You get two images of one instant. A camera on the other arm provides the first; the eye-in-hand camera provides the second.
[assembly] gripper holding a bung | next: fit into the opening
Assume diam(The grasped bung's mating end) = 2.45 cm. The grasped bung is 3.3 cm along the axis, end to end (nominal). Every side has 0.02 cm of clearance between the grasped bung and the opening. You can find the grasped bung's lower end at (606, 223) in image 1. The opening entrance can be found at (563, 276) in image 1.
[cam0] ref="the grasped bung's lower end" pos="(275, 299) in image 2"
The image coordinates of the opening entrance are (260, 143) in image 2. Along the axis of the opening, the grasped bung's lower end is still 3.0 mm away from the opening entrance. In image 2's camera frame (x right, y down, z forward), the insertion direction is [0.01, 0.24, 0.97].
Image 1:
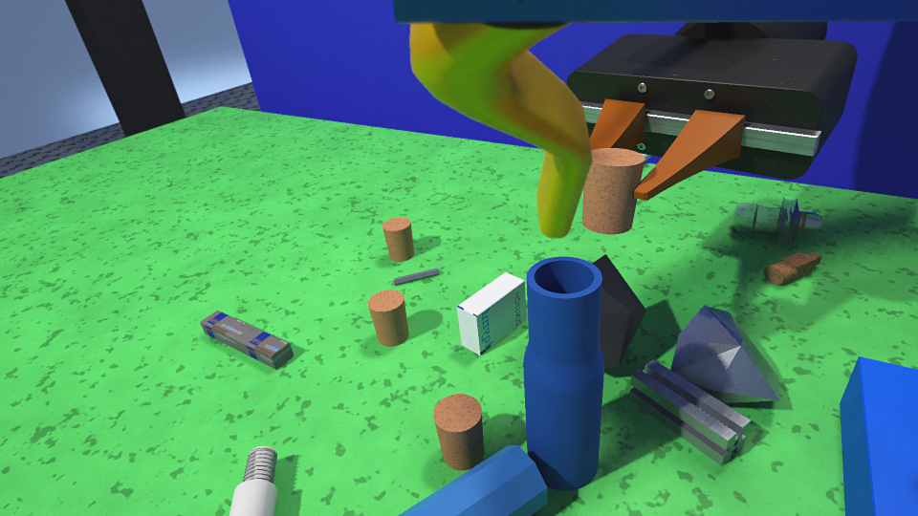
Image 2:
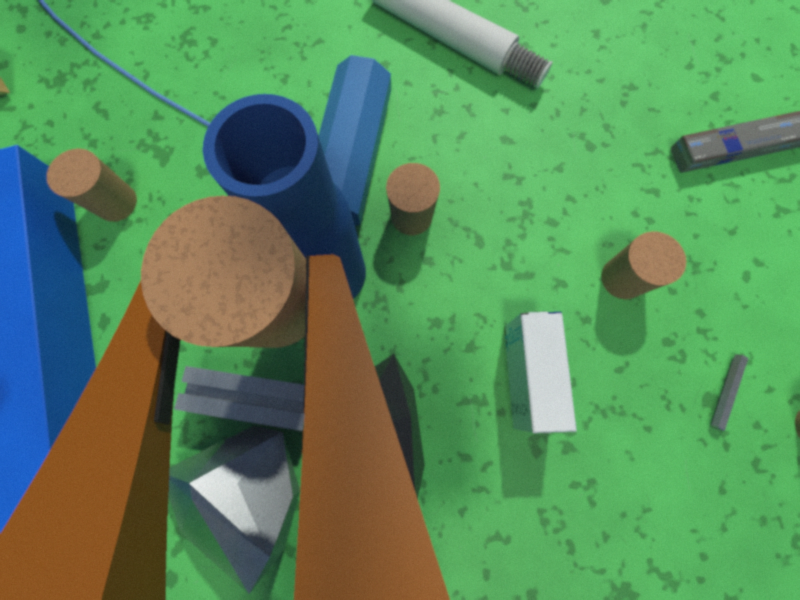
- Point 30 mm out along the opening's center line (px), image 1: (564, 213)
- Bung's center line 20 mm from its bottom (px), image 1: (611, 184)
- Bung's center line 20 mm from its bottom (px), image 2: (245, 283)
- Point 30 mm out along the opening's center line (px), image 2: (214, 59)
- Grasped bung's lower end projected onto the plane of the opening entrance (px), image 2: (279, 302)
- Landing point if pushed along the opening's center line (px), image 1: (606, 229)
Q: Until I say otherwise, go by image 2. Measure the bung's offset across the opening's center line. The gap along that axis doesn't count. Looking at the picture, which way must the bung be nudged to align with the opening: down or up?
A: Up
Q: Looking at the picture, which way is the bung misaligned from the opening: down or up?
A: Down
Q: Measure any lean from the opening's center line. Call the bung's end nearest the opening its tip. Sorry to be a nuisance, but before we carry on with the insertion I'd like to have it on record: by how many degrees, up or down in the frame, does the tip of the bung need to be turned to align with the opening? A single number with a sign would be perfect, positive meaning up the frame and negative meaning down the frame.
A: -5°
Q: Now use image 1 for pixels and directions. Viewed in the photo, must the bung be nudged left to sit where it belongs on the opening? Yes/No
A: Yes
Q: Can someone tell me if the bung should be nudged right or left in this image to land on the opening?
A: It should be nudged left.
